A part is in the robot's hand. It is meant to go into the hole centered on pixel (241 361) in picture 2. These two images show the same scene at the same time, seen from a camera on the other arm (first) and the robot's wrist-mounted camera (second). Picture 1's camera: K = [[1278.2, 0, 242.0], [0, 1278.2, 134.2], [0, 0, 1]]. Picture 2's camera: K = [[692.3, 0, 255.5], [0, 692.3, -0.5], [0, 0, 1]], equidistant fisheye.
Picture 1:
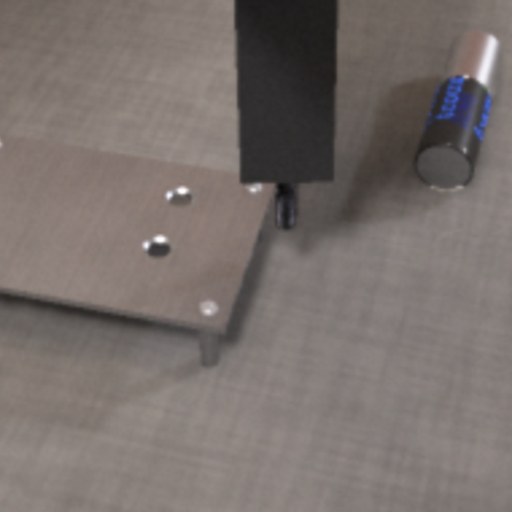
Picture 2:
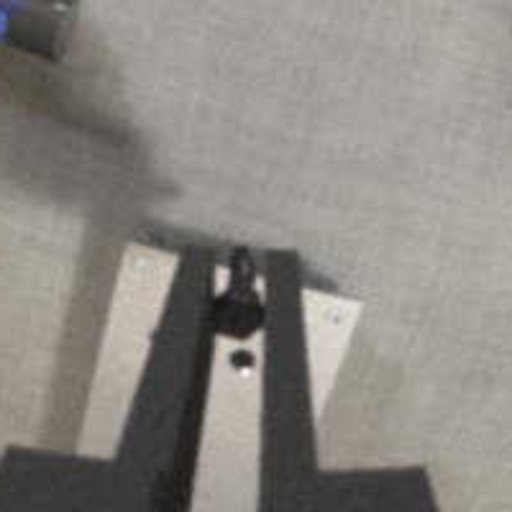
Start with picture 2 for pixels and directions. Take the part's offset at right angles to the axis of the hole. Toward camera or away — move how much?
34 mm away from the camera.
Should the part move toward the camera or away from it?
away
